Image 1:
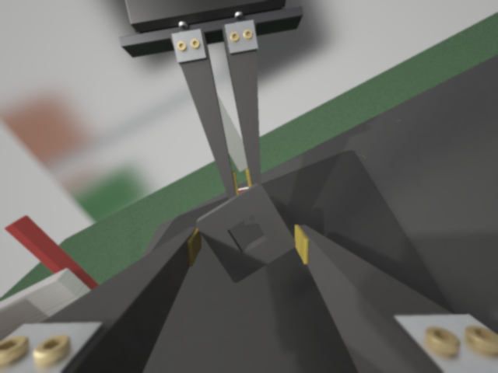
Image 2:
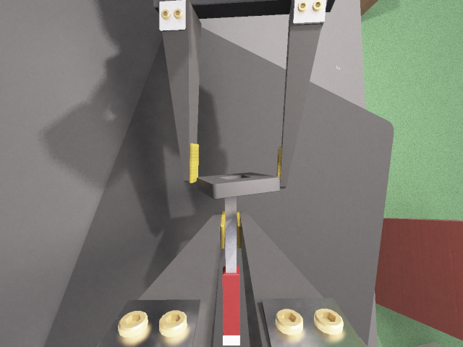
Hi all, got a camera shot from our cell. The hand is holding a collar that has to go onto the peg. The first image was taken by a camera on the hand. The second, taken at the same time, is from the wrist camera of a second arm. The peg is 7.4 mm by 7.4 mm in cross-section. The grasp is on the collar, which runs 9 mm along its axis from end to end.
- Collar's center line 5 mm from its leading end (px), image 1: [246, 232]
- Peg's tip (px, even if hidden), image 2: [230, 193]
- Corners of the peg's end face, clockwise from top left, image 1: [242, 213], [254, 211], [256, 222], [244, 225]
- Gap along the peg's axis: 1.5 mm
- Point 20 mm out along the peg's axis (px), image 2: [230, 163]
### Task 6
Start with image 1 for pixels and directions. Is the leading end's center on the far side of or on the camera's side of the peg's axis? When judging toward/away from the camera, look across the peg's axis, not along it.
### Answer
Far side
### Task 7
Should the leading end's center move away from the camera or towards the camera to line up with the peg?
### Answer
Towards
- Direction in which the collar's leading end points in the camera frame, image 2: [0.05, 0.99, 0.13]
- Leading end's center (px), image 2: [235, 189]
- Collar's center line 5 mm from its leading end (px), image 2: [235, 182]
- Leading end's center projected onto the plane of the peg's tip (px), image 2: [235, 191]
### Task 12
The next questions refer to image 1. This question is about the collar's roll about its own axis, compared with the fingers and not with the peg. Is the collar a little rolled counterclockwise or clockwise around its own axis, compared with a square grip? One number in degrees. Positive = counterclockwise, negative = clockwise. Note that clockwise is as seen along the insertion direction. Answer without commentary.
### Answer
30
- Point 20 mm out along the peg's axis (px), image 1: [251, 227]
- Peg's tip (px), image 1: [249, 218]
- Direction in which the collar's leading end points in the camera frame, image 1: [-0.10, -0.13, 0.99]
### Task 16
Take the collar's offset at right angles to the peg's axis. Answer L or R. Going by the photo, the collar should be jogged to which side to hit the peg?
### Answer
R
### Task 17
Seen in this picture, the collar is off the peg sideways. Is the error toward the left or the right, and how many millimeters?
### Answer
Toward the left, 3.2 mm
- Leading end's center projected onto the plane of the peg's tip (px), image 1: [246, 229]
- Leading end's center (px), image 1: [246, 230]
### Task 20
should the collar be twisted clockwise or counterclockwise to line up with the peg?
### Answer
clockwise
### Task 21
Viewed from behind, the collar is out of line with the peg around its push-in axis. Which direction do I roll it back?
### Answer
Clockwise
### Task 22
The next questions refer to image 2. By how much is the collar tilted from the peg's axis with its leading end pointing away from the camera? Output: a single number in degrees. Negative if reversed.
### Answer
0
